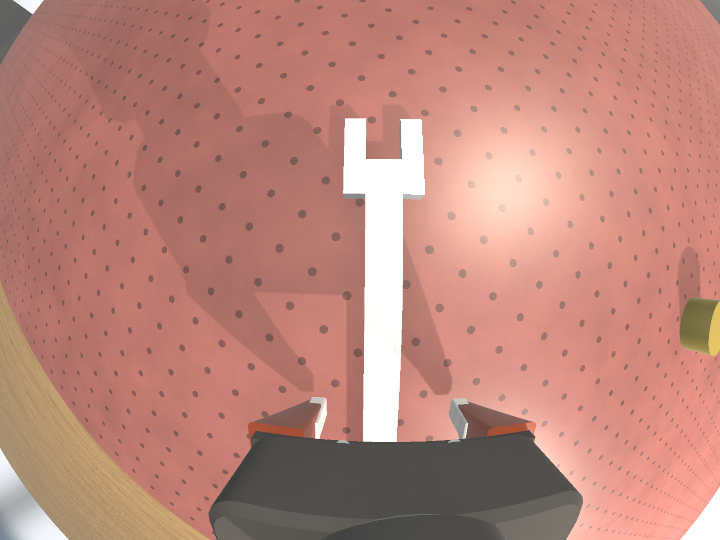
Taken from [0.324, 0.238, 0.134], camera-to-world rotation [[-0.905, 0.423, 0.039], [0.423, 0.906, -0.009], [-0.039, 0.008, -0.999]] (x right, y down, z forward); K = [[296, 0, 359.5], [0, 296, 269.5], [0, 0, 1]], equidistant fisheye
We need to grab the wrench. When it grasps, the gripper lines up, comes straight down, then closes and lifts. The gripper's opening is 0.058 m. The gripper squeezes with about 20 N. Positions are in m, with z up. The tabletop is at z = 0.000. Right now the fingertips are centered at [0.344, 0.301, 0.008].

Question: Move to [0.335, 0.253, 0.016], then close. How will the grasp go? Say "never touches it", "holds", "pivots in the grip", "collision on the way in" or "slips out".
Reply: never touches it
